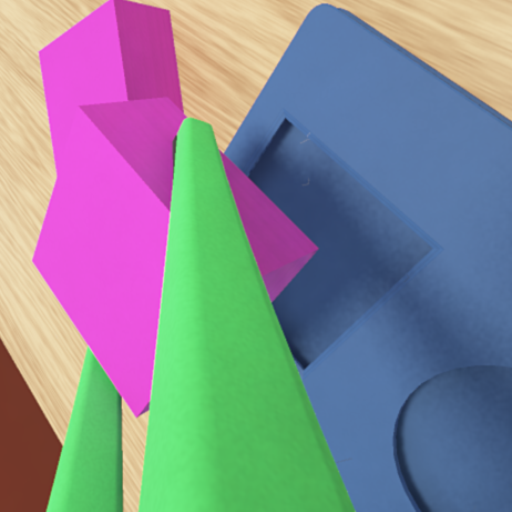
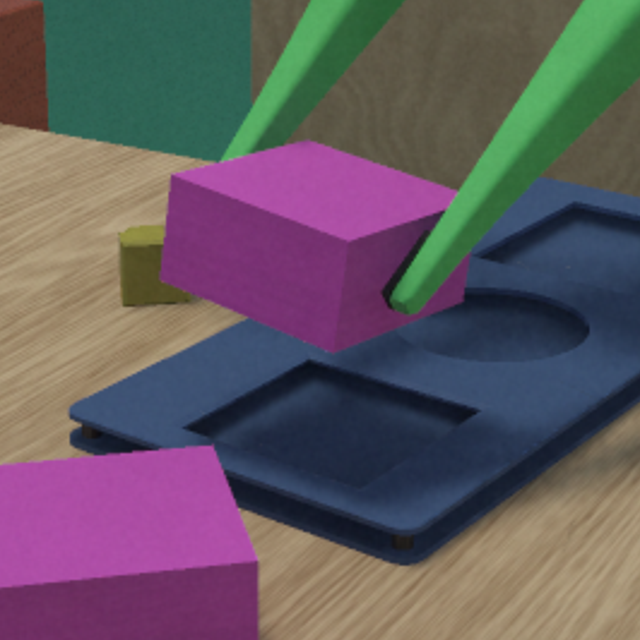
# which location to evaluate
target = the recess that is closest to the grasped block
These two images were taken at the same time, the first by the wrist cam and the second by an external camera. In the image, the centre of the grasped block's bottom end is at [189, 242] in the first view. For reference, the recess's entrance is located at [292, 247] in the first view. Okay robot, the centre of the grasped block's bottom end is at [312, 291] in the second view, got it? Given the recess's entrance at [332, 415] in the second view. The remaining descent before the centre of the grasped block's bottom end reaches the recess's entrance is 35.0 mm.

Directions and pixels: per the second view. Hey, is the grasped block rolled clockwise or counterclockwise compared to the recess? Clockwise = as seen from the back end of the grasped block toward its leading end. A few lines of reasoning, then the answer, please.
Across its leading end, its midline runs from [230, 258] to [400, 326]
Matched to the recess, that would run from [228, 258] to [402, 325]
So it's rolled about 2° clockwise
Final answer: Clockwise
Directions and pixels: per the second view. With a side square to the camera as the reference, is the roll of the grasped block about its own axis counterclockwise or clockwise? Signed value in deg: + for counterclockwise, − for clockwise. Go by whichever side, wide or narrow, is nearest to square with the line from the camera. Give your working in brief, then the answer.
Across its leading end, its midline runs from [230, 258] to [400, 326]
Square to the camera, that would run from [205, 276] to [420, 305]
So it's rolled about 35° clockwise
Final answer: -35
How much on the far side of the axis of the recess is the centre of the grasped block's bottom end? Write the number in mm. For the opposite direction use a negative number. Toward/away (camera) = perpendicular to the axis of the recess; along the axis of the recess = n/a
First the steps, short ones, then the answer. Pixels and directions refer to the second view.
The second view: leading end at [312, 291], recess at [332, 415]
The first view: leading end at [189, 242], recess at [292, 247]
Let g be the gap along the axis, d the offset away from the second view's camera, and s the offset to the right in the second view
s ≈ -5.0 mm
In the second view it looks 28.5 mm out along the axis: 0.9 g + 0.43 d = 28.5
In the first view it looks 23.6 mm out along the axis: 0.56 g - 0.77 d + 0.31 s = 23.6
Solving: g = 35.1 mm, d = -7.1 mm
Final answer: -7.1
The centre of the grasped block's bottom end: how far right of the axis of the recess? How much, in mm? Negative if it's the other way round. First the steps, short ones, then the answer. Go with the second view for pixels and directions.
Leading end at [312, 291], recess at [332, 415]
Gap along the axis ≈ 35.0 mm
Pushed straight in, it lands at [311, 428]
Its miss has a component of 20.9 px left
Scale that way ≈ 4.2 px/mm
Offset = 20.9 / 4.2 = 5.0 mm
Final answer: -5.0
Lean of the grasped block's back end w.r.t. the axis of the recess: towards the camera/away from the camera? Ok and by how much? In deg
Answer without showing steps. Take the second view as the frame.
0°
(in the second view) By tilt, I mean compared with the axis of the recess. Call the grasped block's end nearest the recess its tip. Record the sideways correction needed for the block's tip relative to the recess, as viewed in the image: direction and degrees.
Right, 7°
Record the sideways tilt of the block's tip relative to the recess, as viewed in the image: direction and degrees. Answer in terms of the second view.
Left, 7°
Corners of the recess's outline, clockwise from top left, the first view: [283, 117], [431, 249], [301, 371], [198, 246]
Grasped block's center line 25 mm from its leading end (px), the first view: [111, 270]
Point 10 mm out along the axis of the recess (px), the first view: [272, 252]
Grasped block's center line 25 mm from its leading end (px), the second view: [326, 189]
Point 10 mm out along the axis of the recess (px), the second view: [333, 377]
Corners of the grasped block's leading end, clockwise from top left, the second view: [159, 280], [295, 237], [462, 302], [333, 353]
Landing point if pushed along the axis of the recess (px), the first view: [272, 226]
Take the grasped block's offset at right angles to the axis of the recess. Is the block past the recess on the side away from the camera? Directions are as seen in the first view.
Yes
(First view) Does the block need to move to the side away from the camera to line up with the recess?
No
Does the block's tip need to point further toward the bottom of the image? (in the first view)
Yes
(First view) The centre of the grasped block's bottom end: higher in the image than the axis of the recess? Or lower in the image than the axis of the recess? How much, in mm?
Higher, 7.1 mm
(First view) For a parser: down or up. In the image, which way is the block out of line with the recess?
up
